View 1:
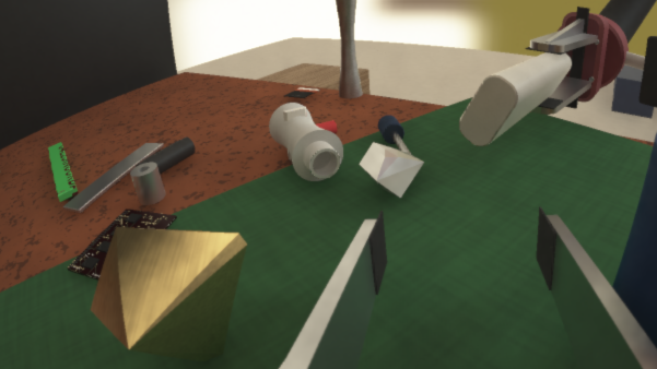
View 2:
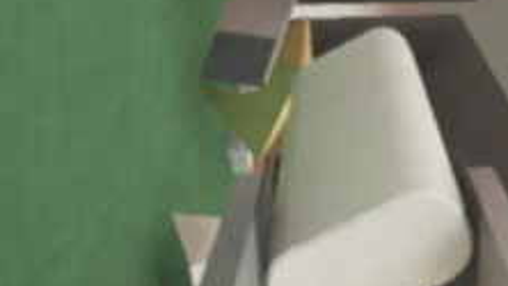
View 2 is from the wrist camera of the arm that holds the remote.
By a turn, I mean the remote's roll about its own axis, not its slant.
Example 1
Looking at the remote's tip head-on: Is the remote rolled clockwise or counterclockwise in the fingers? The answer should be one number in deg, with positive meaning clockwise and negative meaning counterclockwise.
27
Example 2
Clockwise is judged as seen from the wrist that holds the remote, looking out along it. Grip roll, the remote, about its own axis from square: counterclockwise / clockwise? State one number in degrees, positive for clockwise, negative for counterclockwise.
-27
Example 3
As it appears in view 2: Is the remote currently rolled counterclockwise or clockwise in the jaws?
counterclockwise
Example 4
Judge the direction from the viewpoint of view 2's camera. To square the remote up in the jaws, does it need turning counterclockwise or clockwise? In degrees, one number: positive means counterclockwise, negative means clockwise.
-27
